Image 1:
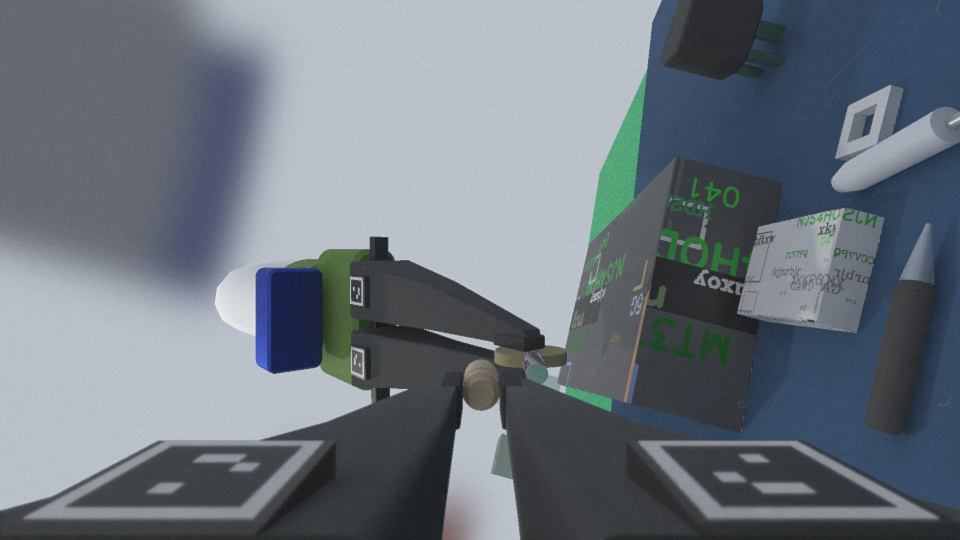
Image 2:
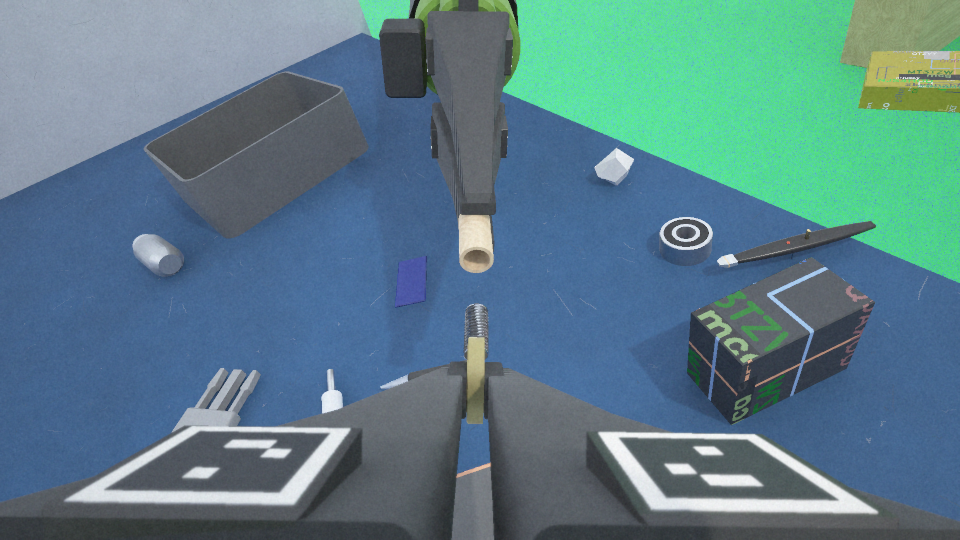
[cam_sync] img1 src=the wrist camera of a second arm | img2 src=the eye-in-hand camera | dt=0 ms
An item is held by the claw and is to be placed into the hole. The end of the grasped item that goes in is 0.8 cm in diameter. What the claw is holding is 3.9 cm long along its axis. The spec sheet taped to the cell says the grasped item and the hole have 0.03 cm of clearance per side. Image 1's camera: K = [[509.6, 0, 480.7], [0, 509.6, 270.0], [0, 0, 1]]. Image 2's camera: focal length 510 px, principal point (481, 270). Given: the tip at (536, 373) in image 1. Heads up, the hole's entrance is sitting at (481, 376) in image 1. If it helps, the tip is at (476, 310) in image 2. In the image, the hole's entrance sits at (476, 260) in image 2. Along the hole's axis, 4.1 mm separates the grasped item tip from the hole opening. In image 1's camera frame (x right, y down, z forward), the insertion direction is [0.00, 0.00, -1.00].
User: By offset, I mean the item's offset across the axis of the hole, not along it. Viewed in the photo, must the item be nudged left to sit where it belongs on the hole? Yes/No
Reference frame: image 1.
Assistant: Yes
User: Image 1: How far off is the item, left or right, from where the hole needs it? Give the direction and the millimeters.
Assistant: 19.1 mm right
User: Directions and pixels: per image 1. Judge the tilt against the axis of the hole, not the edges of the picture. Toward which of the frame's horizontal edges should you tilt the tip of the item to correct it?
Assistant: Toward the top edge
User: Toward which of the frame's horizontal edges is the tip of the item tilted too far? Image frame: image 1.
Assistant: Toward the bottom edge
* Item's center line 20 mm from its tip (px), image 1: (532, 360)
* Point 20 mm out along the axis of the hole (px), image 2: (479, 304)
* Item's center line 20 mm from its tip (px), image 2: (475, 358)
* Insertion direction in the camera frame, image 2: [-0.05, -0.66, 0.75]
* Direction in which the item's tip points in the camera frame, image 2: [0.01, -0.68, 0.74]
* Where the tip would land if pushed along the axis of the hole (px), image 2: (476, 302)
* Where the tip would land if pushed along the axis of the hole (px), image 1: (538, 376)
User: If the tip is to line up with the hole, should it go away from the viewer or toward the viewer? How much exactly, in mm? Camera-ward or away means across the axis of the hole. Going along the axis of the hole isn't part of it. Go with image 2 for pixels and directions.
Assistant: 19.1 mm toward
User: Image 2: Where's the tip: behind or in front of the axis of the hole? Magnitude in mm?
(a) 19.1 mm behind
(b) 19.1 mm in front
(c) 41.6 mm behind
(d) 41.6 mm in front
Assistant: a
